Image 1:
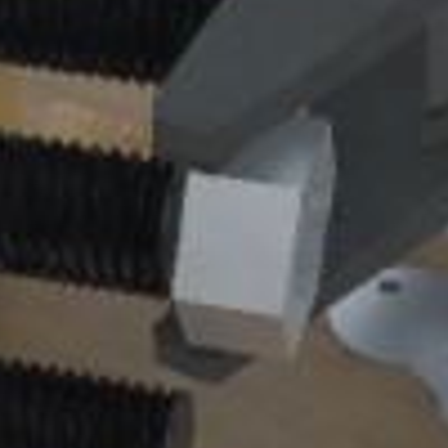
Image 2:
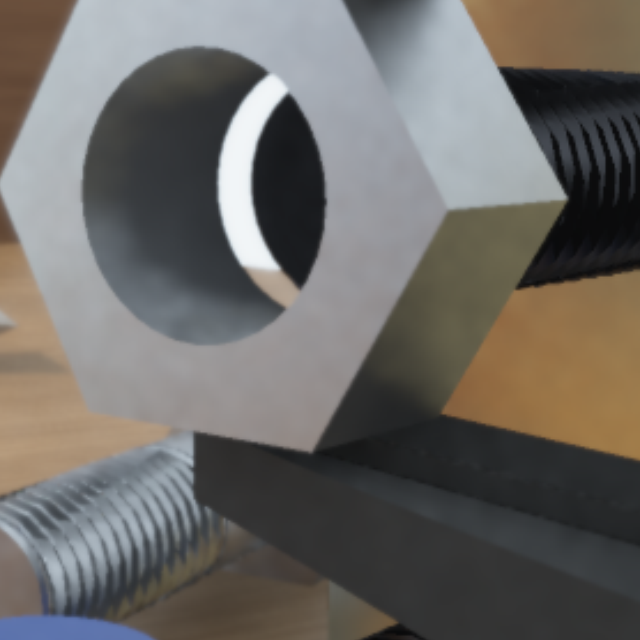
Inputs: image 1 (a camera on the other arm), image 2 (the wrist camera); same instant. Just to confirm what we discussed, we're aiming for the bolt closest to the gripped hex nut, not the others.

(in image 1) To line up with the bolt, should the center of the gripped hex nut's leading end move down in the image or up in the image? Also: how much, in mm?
0.0 mm
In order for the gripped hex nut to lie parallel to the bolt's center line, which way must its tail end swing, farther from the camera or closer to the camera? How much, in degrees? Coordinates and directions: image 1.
0 deg
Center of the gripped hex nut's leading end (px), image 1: (202, 224)
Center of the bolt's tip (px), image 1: (183, 222)
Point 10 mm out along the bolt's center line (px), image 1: (262, 235)
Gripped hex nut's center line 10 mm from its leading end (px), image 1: (281, 237)
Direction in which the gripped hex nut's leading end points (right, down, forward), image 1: [-0.96, -0.20, 0.19]
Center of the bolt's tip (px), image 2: (350, 186)
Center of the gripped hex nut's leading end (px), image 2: (330, 187)
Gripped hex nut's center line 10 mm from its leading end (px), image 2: (234, 193)
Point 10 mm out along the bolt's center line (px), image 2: (257, 191)
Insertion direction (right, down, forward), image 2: [0.70, 0.00, 0.71]
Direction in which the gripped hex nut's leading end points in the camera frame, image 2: [0.70, 0.00, 0.71]
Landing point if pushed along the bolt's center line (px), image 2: (351, 186)
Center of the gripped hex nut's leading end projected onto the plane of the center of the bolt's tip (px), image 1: (183, 221)
